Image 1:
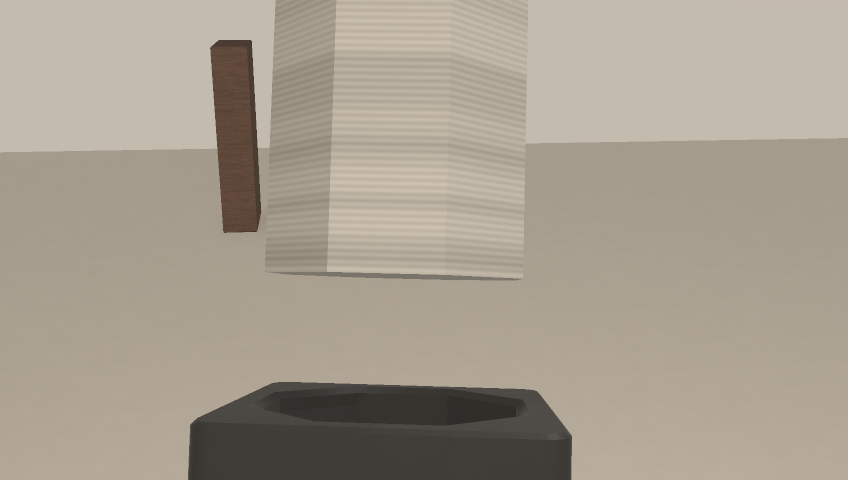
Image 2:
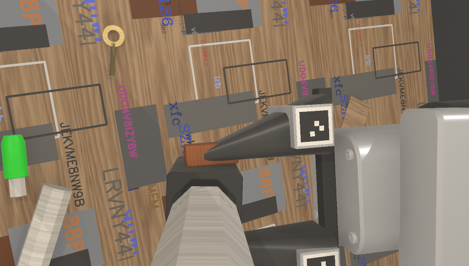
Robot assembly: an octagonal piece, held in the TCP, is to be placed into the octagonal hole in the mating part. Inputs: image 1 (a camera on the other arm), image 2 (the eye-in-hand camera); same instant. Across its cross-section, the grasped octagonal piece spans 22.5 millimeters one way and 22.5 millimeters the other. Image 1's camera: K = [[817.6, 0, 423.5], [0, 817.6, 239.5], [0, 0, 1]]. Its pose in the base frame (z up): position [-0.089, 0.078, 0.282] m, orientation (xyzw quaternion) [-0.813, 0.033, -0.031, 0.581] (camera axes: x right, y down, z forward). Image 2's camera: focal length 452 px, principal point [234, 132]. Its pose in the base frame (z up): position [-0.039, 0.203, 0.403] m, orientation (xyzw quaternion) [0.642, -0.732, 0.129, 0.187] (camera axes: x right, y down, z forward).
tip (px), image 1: [397, 276]
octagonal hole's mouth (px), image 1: [393, 402]
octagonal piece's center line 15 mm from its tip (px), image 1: [401, 116]
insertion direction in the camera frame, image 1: [-0.02, 1.00, -0.06]
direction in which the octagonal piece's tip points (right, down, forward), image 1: [-0.03, 1.00, -0.07]
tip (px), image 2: [204, 217]
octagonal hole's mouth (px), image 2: [204, 210]
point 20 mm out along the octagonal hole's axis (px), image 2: [203, 223]
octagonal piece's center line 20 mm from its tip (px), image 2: [203, 232]
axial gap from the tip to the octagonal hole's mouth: 11.5 mm
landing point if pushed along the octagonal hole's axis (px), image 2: [204, 210]
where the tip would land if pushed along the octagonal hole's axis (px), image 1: [393, 402]
